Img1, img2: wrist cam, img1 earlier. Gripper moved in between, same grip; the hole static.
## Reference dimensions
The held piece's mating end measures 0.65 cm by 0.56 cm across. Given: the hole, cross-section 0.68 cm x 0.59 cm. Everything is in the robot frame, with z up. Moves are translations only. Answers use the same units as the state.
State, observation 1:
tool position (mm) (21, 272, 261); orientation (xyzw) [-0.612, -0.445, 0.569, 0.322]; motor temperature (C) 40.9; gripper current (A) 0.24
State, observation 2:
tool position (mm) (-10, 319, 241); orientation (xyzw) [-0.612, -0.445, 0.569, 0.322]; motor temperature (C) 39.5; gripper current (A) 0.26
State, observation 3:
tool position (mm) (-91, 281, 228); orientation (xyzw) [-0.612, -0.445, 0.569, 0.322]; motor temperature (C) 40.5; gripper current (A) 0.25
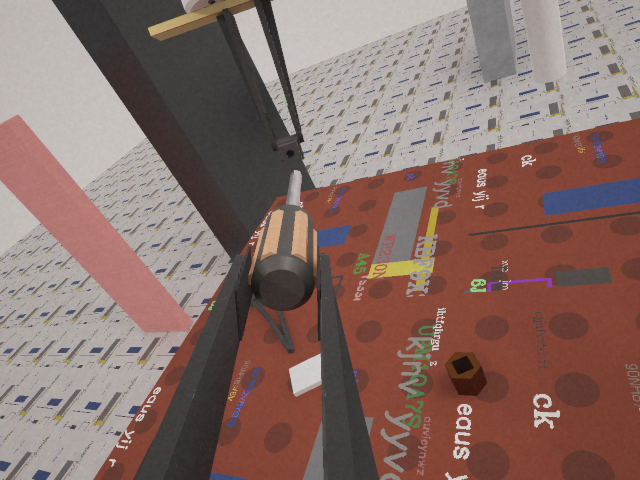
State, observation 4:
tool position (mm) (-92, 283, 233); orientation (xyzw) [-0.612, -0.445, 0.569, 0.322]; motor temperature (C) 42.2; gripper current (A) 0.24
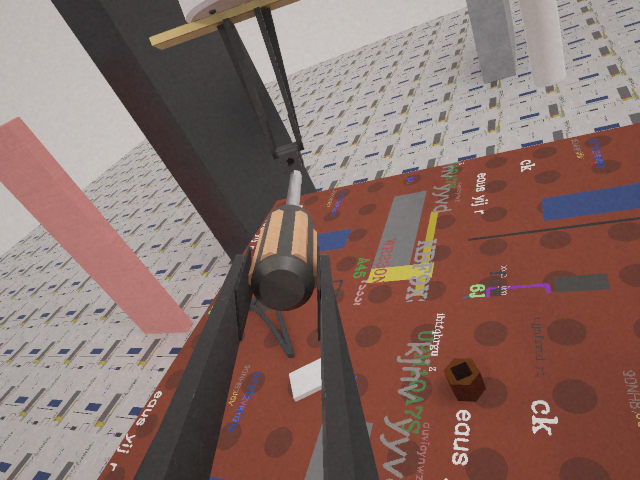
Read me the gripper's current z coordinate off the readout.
233
